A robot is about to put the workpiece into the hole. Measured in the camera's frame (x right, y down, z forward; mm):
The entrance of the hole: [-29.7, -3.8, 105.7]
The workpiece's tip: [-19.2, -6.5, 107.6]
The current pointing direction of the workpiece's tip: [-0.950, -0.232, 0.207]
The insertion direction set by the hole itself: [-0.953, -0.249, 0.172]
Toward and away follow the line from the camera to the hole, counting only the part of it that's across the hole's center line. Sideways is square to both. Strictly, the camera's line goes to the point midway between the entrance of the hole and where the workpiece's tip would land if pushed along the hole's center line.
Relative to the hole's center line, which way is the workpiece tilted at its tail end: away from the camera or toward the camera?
Toward
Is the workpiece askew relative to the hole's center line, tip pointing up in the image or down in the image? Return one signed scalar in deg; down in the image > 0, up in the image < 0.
1
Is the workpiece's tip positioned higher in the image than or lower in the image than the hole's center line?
Higher
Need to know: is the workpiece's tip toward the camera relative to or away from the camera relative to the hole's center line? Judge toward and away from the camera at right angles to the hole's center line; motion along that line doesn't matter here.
Away
